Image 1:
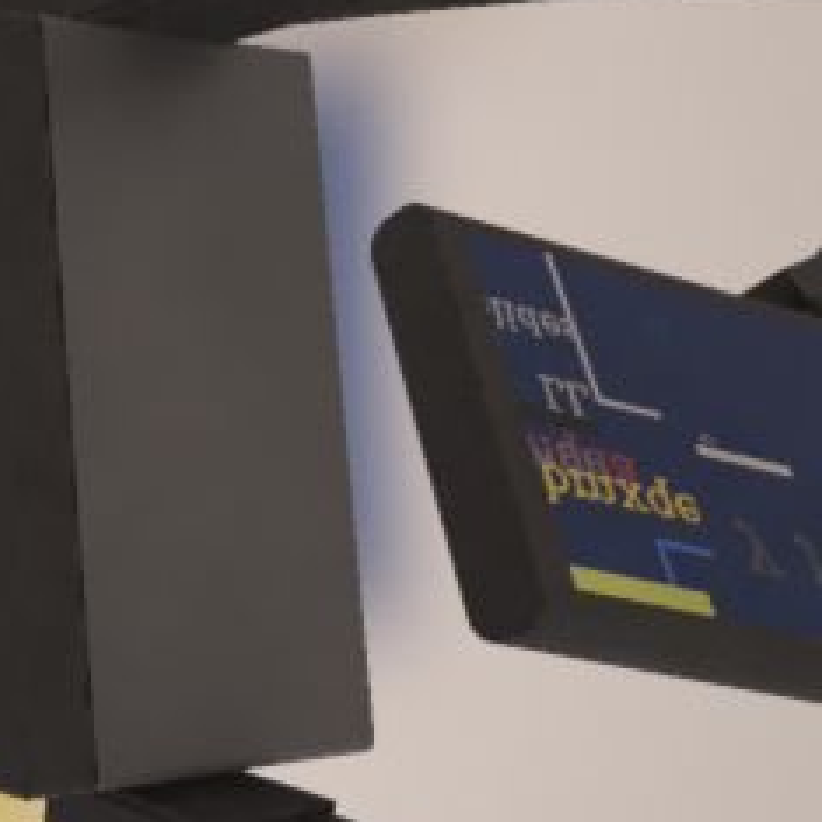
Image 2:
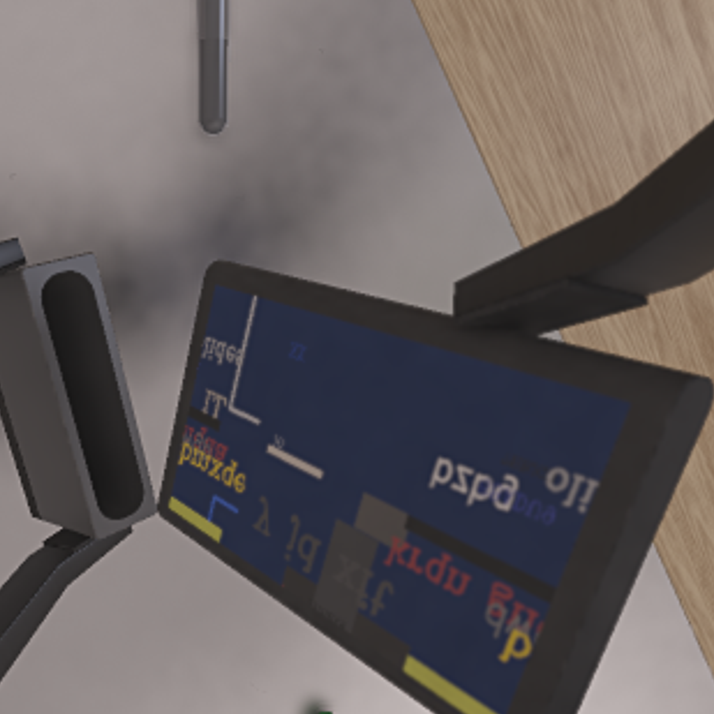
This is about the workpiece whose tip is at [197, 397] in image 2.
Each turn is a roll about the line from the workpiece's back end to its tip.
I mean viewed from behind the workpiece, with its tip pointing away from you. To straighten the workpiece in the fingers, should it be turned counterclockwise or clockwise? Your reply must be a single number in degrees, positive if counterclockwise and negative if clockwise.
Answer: -2

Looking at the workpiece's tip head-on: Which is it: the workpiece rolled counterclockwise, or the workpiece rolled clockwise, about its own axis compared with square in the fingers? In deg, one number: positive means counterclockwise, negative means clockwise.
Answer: -2

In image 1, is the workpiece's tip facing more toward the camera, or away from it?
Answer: Toward
